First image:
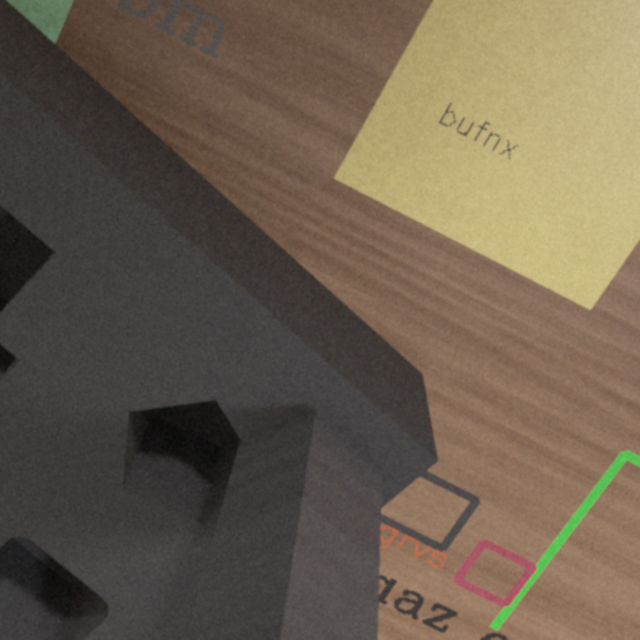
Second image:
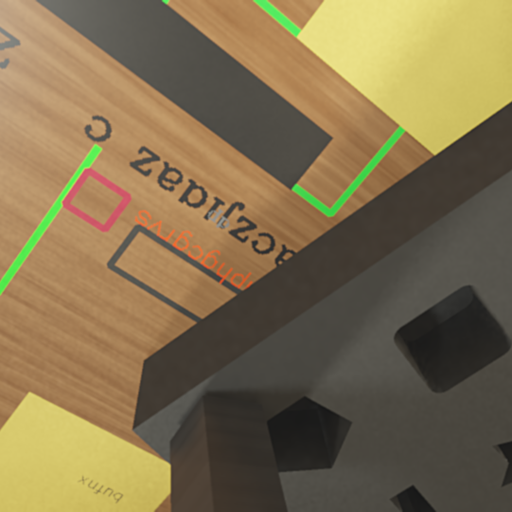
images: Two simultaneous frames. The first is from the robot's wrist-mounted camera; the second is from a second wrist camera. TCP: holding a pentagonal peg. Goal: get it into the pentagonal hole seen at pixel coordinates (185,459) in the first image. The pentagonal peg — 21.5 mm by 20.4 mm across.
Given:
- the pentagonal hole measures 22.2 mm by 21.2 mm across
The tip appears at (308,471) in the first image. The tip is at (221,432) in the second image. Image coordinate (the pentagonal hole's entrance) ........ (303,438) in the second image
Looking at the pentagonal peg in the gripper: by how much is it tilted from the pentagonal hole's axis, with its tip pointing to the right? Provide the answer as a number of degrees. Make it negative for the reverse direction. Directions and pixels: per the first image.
2.8
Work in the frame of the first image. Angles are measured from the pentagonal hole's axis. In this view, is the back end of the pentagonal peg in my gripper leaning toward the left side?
Yes
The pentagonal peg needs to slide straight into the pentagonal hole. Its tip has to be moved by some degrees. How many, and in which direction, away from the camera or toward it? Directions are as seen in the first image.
2.8 degrees, away from the camera.
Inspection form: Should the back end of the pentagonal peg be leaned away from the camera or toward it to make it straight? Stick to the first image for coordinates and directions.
The back end should be leaned 2.8° toward the camera.
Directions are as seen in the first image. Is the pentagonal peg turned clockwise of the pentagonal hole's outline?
No.
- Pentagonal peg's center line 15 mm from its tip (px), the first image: (298,537)
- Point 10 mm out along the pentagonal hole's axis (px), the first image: (174,498)
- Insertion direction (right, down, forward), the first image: [0.11, -0.29, 0.95]
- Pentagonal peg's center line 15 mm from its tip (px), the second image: (227,479)
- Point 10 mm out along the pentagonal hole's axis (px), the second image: (310,469)
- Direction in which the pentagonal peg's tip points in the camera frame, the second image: [-0.17, -0.37, 0.91]
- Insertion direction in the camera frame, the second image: [-0.11, -0.40, 0.91]
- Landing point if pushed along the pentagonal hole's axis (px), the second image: (221,429)
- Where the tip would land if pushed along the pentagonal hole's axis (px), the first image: (308,468)
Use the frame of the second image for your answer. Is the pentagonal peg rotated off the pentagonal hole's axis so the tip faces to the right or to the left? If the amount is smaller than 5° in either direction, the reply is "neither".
neither
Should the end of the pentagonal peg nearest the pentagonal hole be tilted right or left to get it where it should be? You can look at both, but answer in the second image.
right
